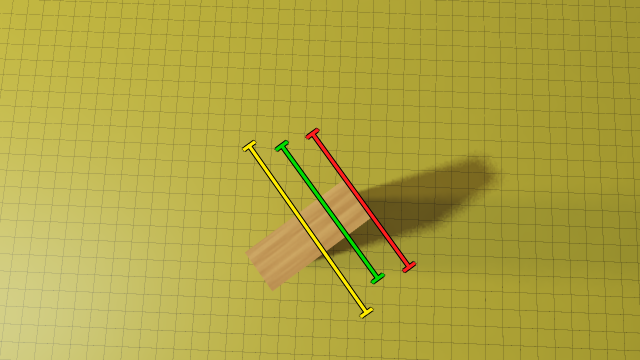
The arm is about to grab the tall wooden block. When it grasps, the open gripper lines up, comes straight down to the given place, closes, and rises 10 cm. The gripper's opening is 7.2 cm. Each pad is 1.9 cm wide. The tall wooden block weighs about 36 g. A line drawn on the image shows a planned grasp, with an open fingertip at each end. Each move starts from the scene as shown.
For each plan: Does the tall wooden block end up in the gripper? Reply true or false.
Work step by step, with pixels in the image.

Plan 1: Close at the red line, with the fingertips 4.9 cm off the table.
Open fingertips: (312, 133) and (409, 267)
Way in: clear.
The fingers overlap it by 4.1 cm from their tips.
Width at the pads: 1.5 cm
Once gripped, the pads press on it head-on.
Weight: about 36 g
Center of mass: (311, 233), 2.0 cm horizontally from the middle of where it's gripped
The pads can hold that.
Answer: true

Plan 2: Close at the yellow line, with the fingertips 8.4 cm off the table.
Open fingertips: (249, 145) and (366, 312)
Way in: clear.
The fingers overlap it by 0.6 cm from their tips.
Width at the pads: 1.5 cm
Once gripped, the pads press on it head-on.
Weight: about 36 g
Center of mass: (311, 233), 0.0 cm horizontally from the middle of where it's gripped
The pads can hold that.
Answer: true
